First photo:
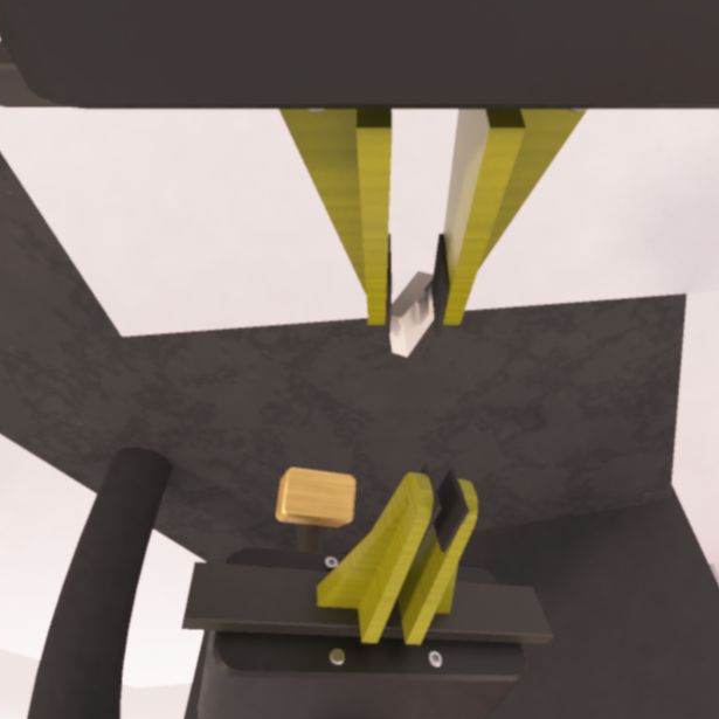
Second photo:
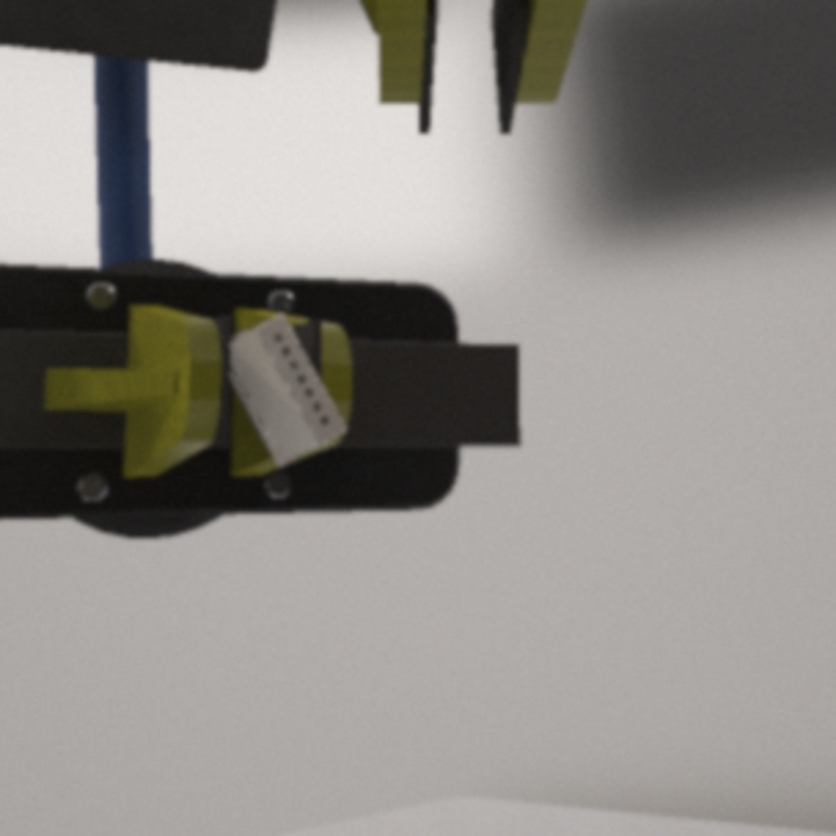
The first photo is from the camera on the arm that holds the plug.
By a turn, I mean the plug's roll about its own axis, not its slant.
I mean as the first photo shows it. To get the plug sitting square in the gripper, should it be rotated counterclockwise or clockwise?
Counterclockwise

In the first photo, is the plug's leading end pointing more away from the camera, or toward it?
Away

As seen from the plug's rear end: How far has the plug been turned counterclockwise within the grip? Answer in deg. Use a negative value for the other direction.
-30
